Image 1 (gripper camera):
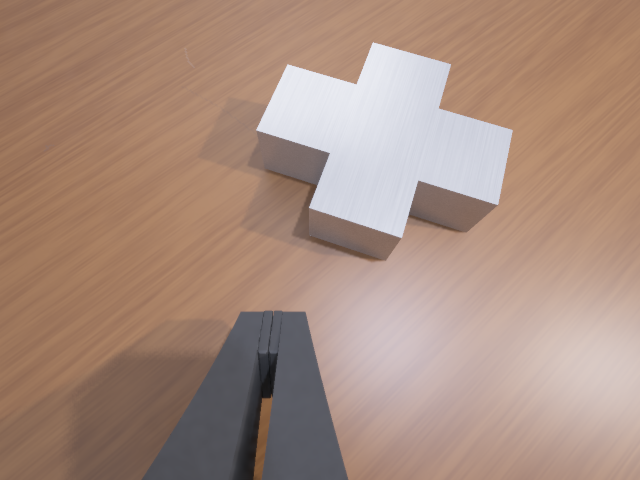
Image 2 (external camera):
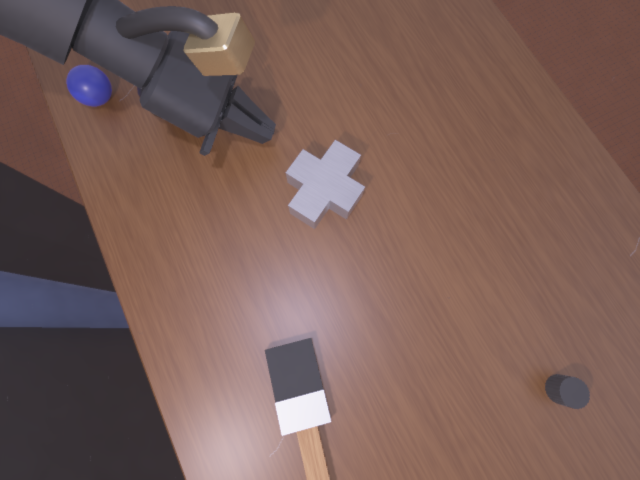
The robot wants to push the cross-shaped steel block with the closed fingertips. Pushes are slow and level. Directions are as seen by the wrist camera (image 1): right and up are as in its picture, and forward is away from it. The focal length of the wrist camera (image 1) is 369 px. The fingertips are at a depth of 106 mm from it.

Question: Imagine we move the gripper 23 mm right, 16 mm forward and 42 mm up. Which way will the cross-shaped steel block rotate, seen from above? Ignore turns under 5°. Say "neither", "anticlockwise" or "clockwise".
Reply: neither

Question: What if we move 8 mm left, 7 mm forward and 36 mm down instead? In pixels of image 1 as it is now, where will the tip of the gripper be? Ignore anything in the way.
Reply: (251, 442)

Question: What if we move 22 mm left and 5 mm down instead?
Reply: (200, 351)

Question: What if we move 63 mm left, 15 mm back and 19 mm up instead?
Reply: (14, 272)
